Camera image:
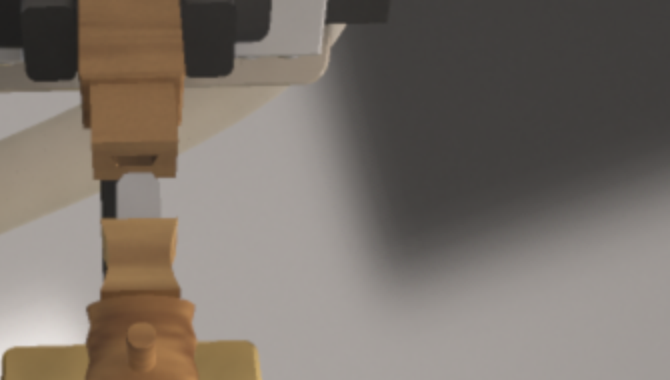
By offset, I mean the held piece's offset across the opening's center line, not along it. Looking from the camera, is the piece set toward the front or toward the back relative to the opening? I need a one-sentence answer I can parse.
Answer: It is set toward the front.
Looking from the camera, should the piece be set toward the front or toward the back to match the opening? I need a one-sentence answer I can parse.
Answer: It should be set toward the back.
